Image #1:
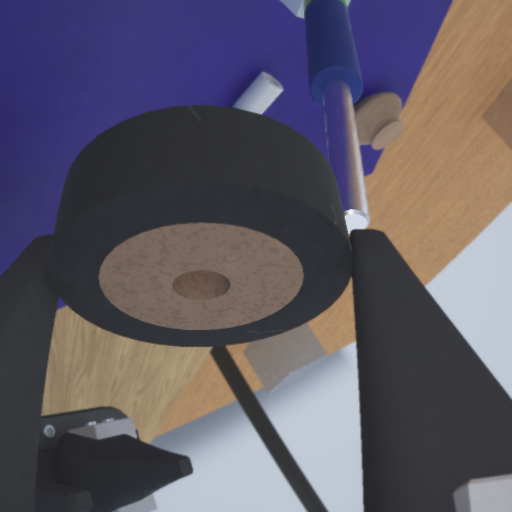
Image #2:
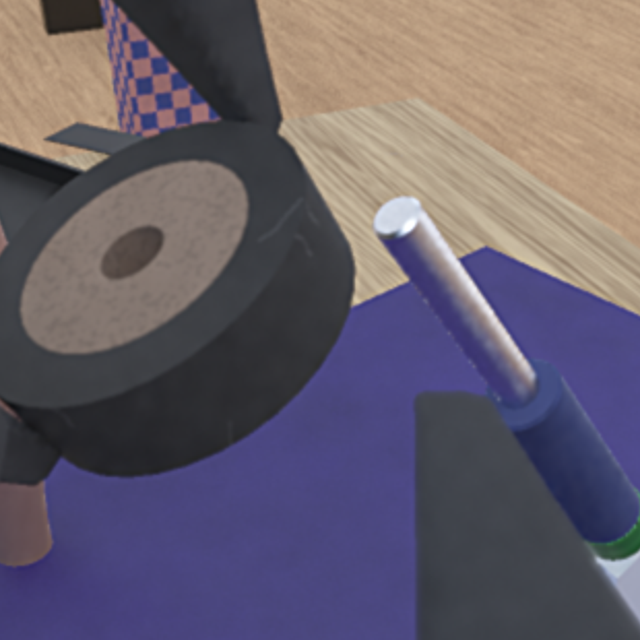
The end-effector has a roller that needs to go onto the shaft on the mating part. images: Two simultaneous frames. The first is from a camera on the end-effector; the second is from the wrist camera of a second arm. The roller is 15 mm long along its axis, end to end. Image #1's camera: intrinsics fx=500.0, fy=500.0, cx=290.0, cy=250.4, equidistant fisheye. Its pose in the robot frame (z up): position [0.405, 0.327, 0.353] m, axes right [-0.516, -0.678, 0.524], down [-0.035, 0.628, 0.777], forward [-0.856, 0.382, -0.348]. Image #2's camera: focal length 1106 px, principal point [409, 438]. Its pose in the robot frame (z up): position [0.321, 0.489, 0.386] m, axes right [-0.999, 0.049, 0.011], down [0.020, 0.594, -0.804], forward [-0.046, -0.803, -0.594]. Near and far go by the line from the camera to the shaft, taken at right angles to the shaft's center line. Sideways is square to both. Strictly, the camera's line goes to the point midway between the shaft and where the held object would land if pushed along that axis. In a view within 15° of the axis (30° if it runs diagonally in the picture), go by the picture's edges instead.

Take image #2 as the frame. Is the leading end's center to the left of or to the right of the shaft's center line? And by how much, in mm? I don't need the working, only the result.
Left, 30.0 mm

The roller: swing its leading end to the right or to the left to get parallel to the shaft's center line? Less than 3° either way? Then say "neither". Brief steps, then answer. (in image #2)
Leading end at [194, 331]
10 mm back along its center line: [153, 279]
If it were straight, that would be at [146, 285]
The difference has a component of 9.0 px to the right
At about 8.09 px/mm, that's 9.0 / 8.09 = 1.1 mm
Its tail end leans asin(1.1 / 10) = 6° that way, so its leading end points to the left
Final answer: Right

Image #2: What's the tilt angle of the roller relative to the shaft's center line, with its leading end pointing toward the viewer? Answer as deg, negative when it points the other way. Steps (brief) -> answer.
Leading end at [194, 331]
10 mm back along its center line: [153, 279]
If it were straight, that would be at [146, 285]
The difference has a component of 0.4 px away from the viewer
At about 4.63 px/mm, that's 0.4 / 4.63 = 0.1 mm
Its tail end leans asin(0.1 / 10) = 1° that way, so its leading end points toward the viewer
Final answer: 1
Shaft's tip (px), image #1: [351, 224]
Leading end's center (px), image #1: [200, 209]
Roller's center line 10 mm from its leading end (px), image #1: [200, 259]
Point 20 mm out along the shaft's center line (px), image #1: [360, 313]
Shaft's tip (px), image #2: [394, 215]
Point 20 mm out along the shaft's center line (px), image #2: [317, 107]
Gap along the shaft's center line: 7.0 mm
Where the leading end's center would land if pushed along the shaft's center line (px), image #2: [225, 361]
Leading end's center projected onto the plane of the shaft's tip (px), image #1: [205, 180]

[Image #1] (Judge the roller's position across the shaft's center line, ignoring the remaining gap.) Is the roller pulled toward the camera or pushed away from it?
pulled

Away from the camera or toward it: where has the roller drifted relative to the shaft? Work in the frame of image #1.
Toward it

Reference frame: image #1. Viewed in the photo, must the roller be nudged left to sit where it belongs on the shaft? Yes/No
No

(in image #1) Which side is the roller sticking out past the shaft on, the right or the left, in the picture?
left
